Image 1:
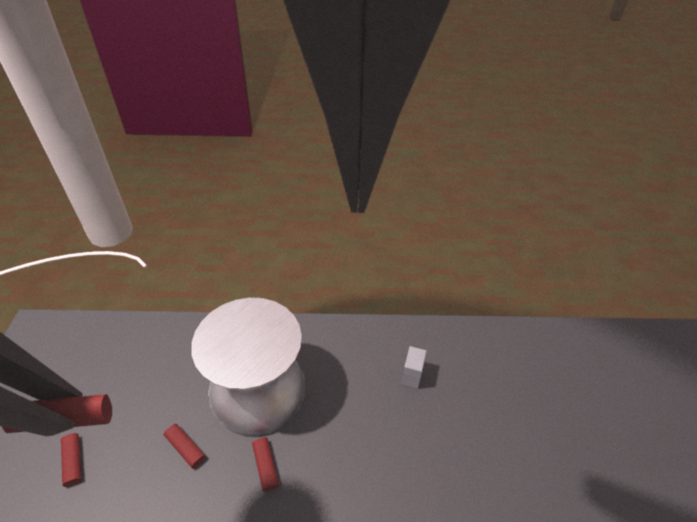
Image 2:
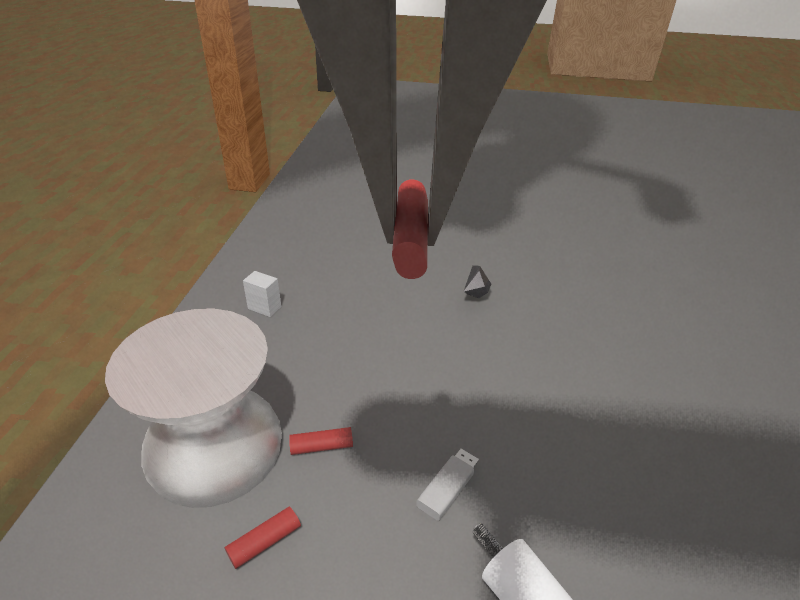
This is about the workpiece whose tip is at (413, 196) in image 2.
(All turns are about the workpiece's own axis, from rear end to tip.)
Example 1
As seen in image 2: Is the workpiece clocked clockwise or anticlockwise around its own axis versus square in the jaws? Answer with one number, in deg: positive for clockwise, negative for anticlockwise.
-15
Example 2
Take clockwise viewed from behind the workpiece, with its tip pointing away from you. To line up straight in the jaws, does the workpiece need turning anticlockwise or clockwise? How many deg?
clockwise, 15°
